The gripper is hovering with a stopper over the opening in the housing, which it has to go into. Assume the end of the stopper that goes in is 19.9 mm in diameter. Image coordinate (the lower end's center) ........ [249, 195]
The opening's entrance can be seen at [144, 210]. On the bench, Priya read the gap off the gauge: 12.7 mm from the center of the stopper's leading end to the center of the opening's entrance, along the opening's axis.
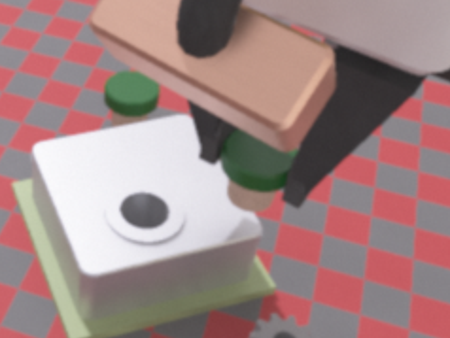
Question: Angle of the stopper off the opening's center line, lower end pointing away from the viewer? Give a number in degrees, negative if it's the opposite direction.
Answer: 0.0
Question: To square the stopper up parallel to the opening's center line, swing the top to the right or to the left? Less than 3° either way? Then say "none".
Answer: none
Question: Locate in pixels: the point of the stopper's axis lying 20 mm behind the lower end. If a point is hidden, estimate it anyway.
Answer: [259, 158]
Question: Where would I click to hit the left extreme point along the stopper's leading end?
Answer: [227, 190]
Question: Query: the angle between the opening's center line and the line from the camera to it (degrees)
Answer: 42.5°
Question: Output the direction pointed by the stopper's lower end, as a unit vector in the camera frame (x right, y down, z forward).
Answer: [-0.02, 0.74, 0.68]
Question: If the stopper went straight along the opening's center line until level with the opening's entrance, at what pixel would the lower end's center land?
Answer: [244, 217]
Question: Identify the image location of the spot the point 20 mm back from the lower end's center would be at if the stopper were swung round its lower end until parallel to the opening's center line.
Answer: [259, 158]
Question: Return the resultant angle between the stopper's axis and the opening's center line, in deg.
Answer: 0.0°
